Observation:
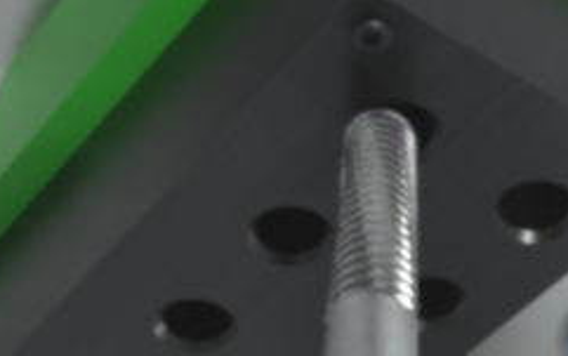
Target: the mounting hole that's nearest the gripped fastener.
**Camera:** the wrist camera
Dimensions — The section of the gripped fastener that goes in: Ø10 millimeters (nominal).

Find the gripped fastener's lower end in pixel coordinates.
(380, 139)
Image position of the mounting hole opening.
(396, 135)
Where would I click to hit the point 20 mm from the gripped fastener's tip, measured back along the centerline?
(375, 253)
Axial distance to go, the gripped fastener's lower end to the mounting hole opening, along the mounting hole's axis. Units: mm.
2 mm
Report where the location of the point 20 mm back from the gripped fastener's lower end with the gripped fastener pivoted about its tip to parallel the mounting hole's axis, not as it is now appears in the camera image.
(384, 285)
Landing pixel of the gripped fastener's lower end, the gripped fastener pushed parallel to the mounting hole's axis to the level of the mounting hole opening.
(380, 124)
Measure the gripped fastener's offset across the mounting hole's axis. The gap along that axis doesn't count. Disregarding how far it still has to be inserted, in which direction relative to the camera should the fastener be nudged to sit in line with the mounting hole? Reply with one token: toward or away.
away
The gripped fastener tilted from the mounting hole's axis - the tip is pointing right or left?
Right
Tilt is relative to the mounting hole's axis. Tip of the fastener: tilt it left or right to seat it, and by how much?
Left by 3°
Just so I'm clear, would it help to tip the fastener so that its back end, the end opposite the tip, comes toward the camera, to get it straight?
No
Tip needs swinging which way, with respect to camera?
Toward the camera.
